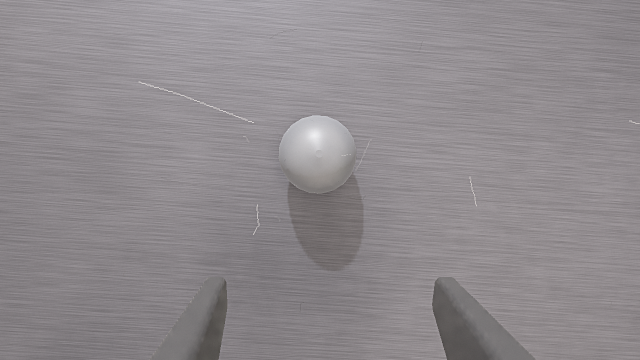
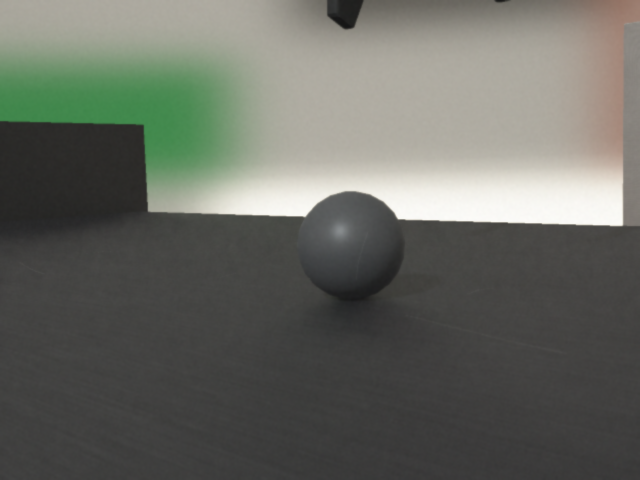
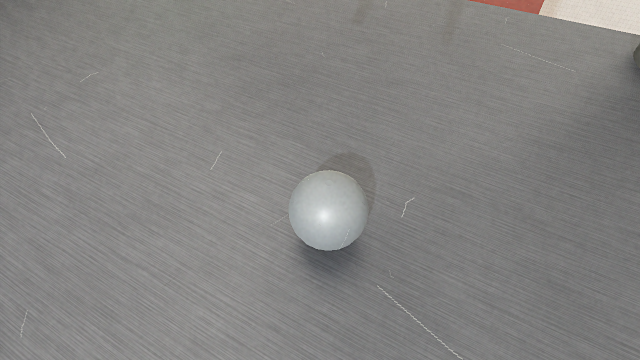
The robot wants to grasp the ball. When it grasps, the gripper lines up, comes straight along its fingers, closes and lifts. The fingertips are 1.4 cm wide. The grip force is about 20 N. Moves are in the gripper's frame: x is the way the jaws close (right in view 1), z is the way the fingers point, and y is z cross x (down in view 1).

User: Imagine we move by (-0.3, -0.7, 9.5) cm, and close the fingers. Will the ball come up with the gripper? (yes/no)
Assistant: yes

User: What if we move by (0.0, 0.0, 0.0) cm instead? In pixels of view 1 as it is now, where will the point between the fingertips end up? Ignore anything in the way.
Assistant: (329, 293)
